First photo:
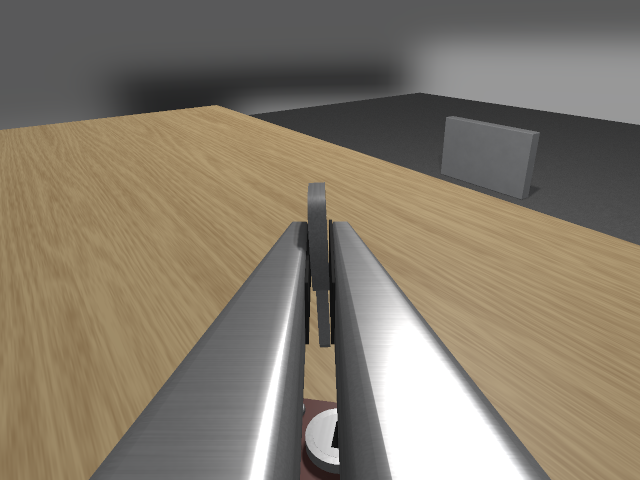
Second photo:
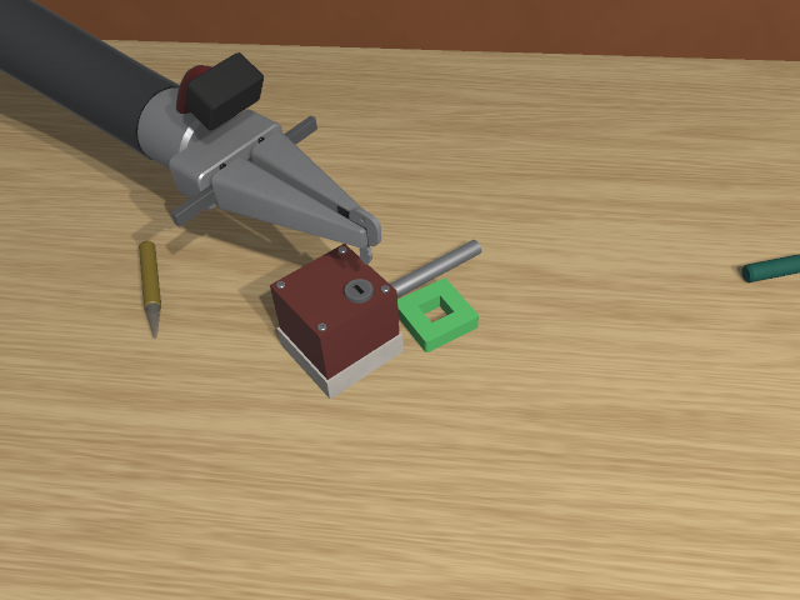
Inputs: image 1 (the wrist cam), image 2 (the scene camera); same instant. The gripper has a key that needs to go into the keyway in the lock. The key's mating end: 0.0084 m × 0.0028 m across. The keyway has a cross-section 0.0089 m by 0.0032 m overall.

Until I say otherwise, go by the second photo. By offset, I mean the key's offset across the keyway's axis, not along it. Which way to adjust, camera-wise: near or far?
Far.
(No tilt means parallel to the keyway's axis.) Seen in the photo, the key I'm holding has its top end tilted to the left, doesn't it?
No
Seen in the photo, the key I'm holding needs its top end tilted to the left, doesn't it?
Yes
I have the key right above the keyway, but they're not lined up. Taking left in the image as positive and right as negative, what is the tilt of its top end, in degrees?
-2°
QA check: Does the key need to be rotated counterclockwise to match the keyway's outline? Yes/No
No
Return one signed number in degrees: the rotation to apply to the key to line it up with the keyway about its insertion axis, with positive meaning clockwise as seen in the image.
11
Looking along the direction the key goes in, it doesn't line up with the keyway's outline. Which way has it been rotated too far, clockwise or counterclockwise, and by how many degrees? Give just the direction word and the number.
counterclockwise 11
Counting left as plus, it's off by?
-6.7 mm
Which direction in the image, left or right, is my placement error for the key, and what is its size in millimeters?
Right, 6.7 mm
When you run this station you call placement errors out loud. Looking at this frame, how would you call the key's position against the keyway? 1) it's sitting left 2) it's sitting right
2
